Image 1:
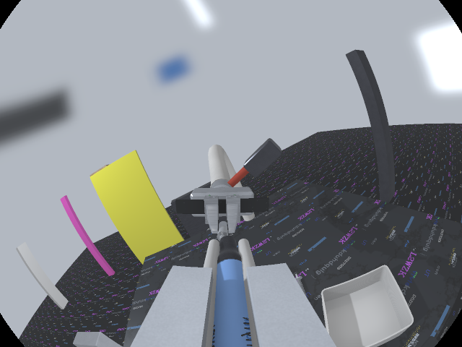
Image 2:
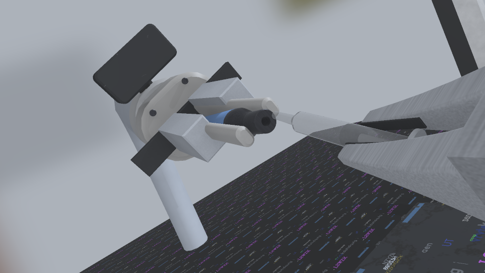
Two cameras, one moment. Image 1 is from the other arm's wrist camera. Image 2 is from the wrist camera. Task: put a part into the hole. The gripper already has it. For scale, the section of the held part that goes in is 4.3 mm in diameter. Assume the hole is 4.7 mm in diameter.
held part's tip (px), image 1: (222, 240)
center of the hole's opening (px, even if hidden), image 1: (227, 242)
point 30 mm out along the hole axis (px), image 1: (226, 223)
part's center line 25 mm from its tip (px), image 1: (222, 234)
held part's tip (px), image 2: (274, 114)
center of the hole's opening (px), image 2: (265, 121)
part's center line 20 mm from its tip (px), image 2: (308, 124)
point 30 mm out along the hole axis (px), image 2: (303, 115)
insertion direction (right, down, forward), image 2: [-0.39, 0.05, 0.92]
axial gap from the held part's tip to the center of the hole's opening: 3 mm
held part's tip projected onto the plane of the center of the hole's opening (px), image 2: (271, 115)
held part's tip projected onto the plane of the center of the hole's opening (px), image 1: (222, 242)

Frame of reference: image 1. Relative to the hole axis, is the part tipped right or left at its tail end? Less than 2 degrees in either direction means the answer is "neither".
neither

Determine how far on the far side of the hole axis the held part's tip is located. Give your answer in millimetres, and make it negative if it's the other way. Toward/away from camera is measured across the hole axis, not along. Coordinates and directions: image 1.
0

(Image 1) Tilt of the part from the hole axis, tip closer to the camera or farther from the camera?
closer

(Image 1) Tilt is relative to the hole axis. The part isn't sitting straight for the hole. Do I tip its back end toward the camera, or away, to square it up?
Toward

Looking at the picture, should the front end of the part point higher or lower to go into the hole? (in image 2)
lower

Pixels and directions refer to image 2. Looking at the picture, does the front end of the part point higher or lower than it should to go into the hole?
higher
